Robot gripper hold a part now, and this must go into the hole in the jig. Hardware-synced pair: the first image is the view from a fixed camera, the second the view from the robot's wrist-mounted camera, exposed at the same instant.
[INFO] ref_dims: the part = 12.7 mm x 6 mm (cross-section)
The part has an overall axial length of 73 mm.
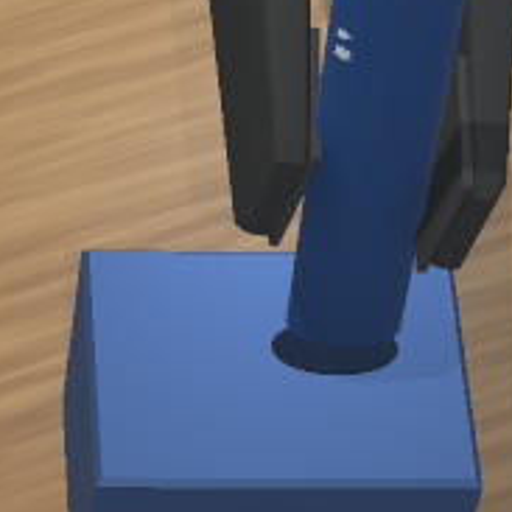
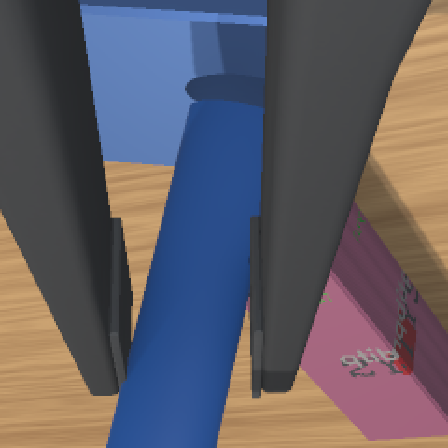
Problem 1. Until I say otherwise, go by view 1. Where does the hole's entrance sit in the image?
(334, 347)

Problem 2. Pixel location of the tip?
(343, 323)

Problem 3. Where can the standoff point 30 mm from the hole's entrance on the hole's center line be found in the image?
(372, 178)

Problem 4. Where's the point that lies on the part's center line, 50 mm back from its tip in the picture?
(387, 62)

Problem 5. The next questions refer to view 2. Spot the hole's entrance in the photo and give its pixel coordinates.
(238, 93)

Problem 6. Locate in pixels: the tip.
(237, 115)

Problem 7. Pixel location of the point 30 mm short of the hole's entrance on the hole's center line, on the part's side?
(200, 292)

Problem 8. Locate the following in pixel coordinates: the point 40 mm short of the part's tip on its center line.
(171, 404)

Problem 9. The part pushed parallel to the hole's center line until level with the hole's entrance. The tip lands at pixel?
(242, 91)

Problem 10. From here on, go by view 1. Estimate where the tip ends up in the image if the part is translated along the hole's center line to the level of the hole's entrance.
(339, 343)

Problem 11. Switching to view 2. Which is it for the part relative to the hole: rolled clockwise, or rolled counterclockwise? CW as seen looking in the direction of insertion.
Clockwise

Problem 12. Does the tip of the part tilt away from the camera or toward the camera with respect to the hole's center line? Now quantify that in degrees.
Toward, 5.9°

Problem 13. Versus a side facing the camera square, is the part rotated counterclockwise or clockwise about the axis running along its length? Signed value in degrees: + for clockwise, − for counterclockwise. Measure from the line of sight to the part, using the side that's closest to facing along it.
-7.8

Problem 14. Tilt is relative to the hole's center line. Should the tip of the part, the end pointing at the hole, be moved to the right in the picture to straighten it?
No

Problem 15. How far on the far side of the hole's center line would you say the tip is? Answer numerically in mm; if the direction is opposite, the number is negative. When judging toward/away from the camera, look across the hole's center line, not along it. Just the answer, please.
-1

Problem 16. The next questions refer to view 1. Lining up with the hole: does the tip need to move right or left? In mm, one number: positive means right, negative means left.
0

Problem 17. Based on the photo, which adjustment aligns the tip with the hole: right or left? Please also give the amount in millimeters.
0 mm
